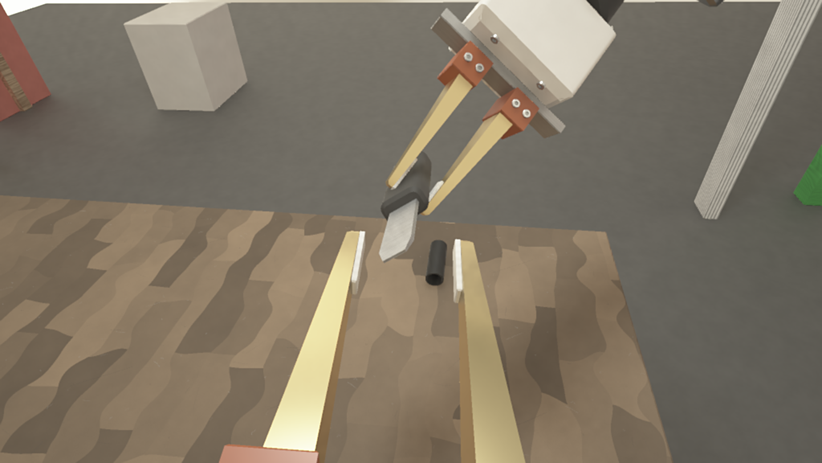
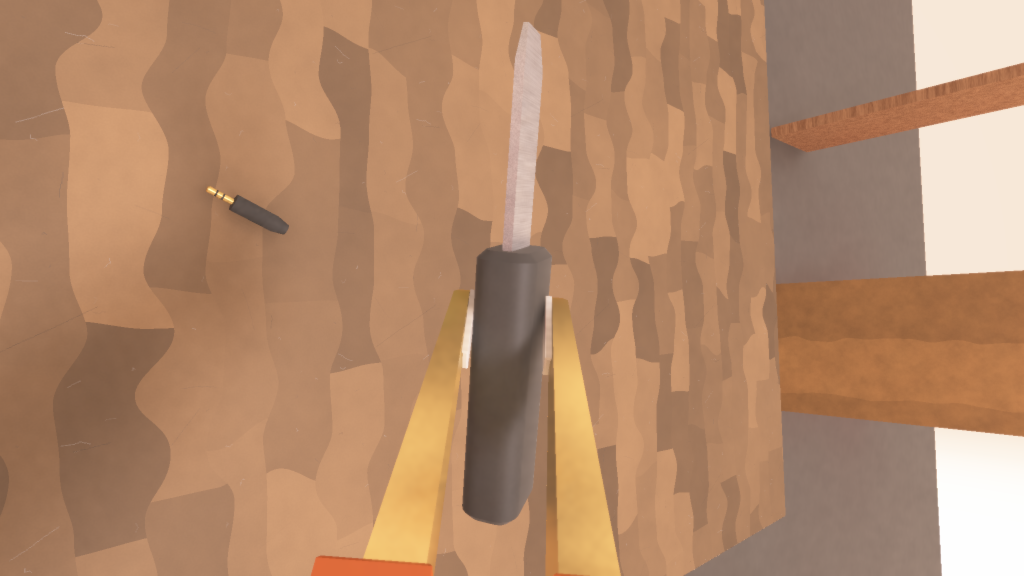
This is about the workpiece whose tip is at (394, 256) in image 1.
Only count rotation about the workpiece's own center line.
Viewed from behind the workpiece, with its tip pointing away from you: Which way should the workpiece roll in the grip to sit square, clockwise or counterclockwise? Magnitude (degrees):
17° clockwise

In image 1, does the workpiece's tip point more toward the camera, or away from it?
Toward
